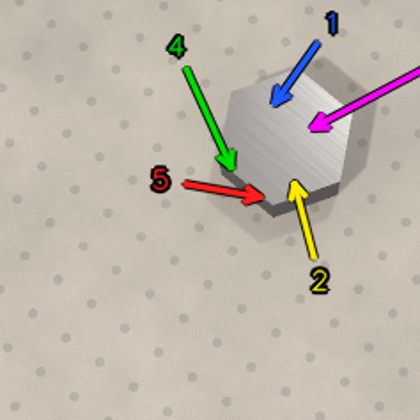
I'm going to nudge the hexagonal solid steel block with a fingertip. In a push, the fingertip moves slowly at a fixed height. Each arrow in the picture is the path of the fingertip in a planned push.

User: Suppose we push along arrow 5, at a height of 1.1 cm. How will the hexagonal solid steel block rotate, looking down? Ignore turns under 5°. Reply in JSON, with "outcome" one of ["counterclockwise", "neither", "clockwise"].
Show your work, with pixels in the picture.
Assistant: The push goes from (185, 184) to (260, 197).
In the picture, it goes mostly right.
The center of mass is at (285, 144).
The push's line passes below the center of mass.
Pushing right, below the center of mass, turns it counterclockwise.
Answer: {"outcome": "counterclockwise"}
